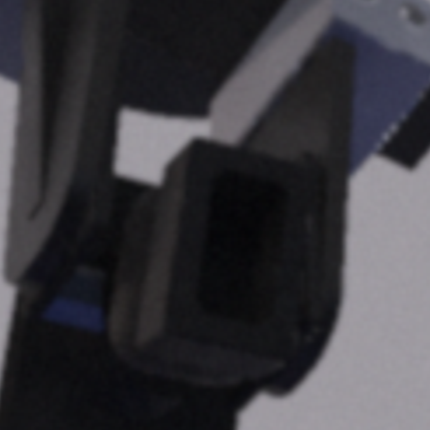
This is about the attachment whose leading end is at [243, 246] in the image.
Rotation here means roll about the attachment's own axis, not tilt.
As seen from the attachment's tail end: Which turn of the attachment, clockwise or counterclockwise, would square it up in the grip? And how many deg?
Counterclockwise, 8°
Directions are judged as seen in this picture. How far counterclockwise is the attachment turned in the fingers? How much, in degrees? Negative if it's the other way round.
8
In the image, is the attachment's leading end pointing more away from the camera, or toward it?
Toward
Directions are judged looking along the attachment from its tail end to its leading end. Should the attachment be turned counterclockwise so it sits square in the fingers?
Yes
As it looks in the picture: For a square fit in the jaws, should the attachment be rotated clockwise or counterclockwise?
Clockwise
